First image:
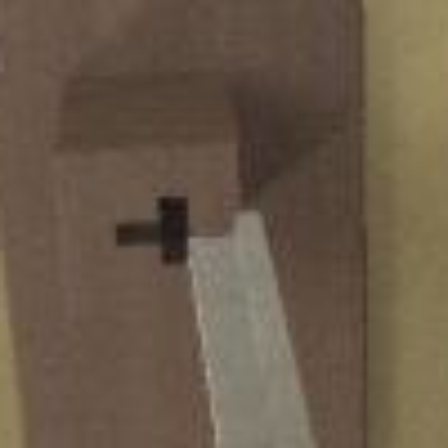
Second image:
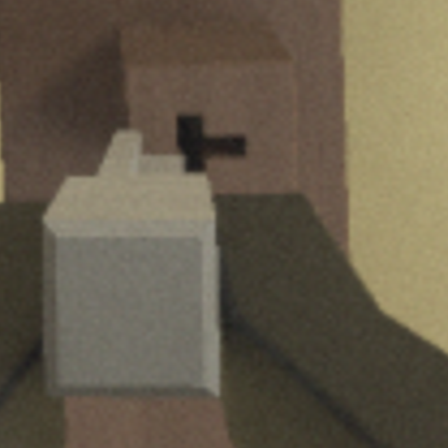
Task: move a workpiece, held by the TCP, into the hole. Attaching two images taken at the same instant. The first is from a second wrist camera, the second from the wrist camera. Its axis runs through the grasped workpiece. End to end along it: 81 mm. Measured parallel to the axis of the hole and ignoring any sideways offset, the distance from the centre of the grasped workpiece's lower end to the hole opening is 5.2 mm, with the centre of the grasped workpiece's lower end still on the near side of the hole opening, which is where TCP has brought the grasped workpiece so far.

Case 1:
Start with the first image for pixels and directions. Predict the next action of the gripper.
Tilt the workpiece's rear end 2.3° left and 9.7° toward the camera, pivoting on its tip. Move the workpiece 8 mm left. Then guide it straight in.
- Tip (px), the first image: [224, 242]
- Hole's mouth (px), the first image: [153, 232]
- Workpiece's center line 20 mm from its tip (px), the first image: [243, 347]
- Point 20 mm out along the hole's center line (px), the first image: [154, 307]
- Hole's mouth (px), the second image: [211, 147]
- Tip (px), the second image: [149, 164]
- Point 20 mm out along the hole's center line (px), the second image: [226, 194]
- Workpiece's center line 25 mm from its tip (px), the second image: [145, 192]
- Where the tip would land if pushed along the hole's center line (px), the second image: [147, 153]
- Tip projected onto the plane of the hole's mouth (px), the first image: [221, 224]
